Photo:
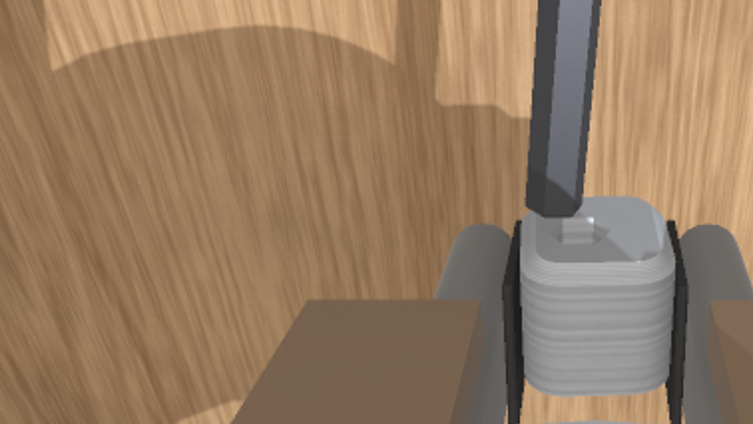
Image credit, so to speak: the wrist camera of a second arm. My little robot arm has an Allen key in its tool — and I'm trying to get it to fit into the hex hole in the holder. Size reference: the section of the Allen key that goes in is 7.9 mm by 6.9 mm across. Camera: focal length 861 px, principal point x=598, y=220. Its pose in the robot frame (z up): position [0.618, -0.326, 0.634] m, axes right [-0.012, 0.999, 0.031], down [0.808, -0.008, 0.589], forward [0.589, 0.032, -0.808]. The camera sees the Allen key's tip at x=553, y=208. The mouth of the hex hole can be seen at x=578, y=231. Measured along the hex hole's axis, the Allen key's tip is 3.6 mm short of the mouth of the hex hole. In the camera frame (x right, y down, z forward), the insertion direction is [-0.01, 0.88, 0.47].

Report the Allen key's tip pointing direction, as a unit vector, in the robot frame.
[0.98, -0.09, 0.18]
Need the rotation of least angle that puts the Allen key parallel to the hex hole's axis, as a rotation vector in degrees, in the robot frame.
[-1, 3, 5]
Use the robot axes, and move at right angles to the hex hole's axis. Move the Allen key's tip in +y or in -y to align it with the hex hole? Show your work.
Move right ≈ 3.5 mm, along [0.00, 1.00, -0.01]
Move away from the camera ≈ 0.2 mm, along [0.14, -0.01, -0.99]
y: 3.5 × 1.0 + 0.2 × -0.01 = 3.5 mm
=> +y
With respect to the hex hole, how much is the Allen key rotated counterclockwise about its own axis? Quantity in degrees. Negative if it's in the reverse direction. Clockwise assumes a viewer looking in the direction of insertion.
9
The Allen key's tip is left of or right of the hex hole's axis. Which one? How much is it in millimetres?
Left, 3.5 mm
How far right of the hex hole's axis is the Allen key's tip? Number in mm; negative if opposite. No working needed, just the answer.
-3.5
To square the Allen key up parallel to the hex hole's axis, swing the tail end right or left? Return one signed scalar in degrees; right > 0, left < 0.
-5
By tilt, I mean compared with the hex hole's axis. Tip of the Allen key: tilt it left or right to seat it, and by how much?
Right by 5°
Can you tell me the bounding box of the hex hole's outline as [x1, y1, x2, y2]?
[548, 217, 608, 245]
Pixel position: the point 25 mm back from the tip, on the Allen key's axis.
x=568, y=26
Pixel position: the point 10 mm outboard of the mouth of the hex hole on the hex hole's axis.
x=578, y=165
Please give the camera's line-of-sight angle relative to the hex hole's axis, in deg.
61 degrees
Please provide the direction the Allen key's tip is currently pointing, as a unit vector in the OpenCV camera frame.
[-0.09, 0.90, 0.43]
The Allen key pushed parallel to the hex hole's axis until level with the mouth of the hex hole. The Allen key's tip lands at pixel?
x=553, y=231
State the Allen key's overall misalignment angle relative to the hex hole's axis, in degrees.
6 degrees
